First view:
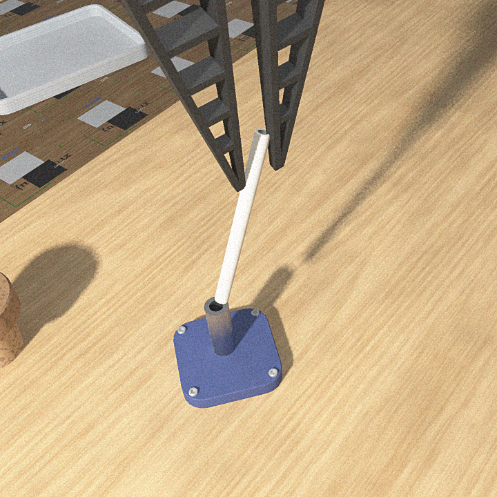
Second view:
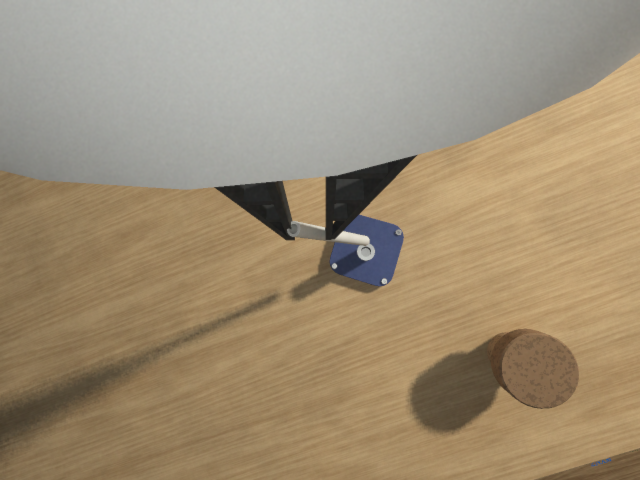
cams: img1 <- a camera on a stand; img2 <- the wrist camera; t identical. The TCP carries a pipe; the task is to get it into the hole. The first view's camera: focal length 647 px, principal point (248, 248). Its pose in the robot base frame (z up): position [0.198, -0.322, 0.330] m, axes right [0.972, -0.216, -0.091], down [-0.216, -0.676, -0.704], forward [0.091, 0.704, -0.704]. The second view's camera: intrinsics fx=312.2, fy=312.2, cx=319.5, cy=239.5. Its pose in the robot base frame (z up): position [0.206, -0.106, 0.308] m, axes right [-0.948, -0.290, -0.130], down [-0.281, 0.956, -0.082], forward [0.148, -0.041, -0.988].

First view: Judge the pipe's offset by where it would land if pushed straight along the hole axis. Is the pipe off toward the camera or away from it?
toward
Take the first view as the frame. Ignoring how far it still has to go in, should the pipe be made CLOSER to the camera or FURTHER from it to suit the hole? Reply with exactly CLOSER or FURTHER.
FURTHER
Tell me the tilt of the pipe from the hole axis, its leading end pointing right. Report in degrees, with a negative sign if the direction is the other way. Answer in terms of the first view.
-19.1
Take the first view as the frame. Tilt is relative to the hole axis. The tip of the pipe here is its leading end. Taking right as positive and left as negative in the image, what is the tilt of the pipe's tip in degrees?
-19.1°
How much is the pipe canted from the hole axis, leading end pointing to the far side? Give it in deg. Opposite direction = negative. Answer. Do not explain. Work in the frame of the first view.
-7.9
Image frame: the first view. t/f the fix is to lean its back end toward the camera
true
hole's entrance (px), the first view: (216, 305)
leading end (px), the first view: (221, 299)
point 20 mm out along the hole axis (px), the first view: (210, 278)
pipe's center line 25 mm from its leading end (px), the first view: (232, 256)
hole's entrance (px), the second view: (366, 251)
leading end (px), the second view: (364, 240)
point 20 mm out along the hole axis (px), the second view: (366, 250)
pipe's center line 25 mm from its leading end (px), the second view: (350, 238)
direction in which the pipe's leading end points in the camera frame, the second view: [0.47, 0.06, 0.88]
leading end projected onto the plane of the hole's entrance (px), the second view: (364, 242)
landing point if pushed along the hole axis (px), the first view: (224, 313)
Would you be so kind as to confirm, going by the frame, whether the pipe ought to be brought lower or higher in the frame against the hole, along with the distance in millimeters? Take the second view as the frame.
Lower, 6.6 mm
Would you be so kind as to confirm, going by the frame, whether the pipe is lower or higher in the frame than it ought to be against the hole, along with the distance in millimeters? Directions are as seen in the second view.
Higher, 6.6 mm
